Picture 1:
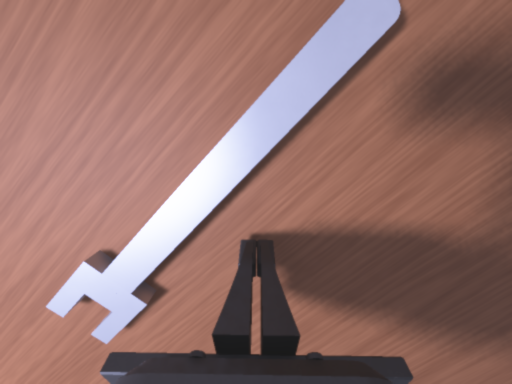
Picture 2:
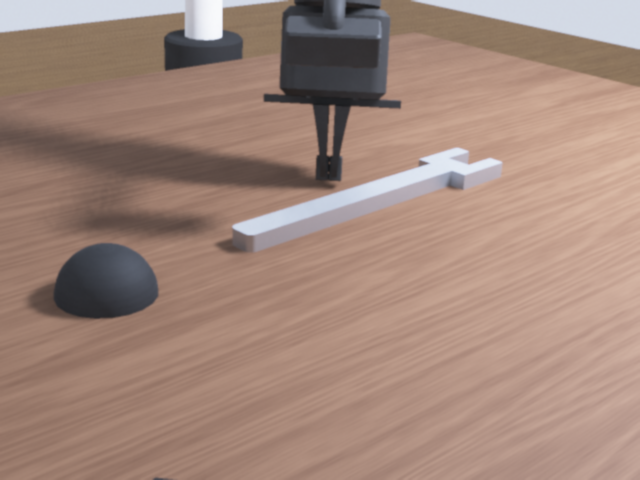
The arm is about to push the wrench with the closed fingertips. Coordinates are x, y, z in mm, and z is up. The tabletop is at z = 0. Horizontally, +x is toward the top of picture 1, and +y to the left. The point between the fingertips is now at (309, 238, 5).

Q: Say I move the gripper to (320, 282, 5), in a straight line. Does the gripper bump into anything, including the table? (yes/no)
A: yes

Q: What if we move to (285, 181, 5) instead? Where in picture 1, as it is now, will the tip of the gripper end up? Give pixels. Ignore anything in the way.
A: (345, 279)
